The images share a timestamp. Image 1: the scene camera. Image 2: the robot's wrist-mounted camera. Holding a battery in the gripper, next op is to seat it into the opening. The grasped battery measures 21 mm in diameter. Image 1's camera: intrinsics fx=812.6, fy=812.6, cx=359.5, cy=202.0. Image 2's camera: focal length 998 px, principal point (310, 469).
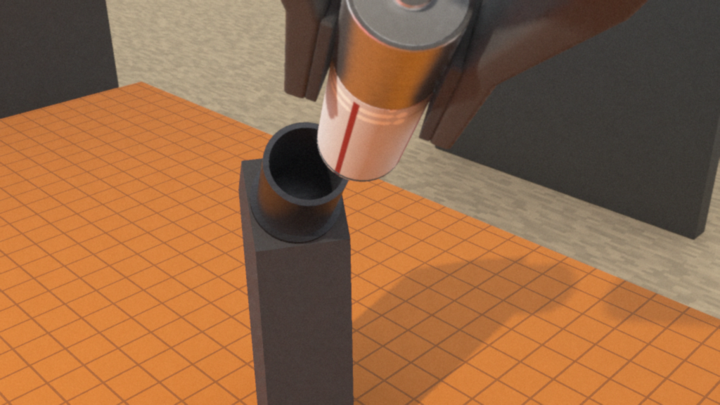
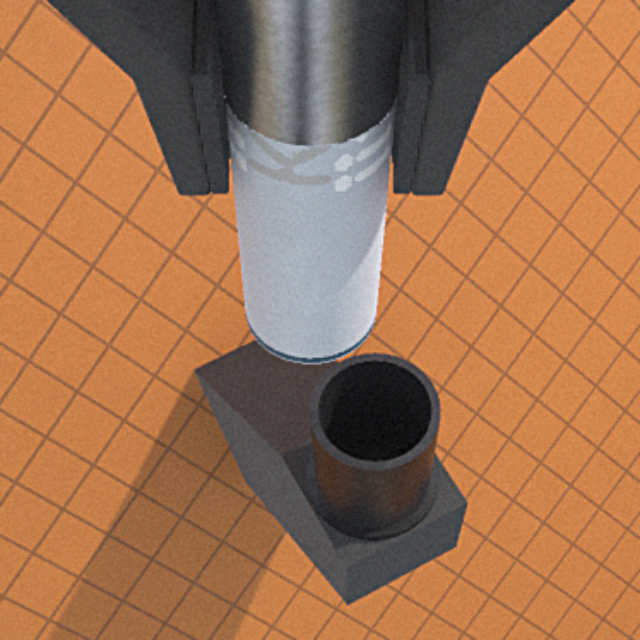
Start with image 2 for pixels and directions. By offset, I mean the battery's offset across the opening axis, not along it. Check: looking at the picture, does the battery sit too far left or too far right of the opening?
Too far left

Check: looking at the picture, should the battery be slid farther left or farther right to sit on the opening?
Farther right

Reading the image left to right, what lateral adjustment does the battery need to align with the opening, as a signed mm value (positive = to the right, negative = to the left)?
+10.6 mm

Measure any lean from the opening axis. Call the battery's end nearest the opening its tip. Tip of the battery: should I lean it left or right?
Right.

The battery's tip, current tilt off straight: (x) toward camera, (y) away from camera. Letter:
x

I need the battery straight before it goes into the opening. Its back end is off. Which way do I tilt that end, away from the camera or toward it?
Toward the camera.

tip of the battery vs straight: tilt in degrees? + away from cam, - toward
-3°

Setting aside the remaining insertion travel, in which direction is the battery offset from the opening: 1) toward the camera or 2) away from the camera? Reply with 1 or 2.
2
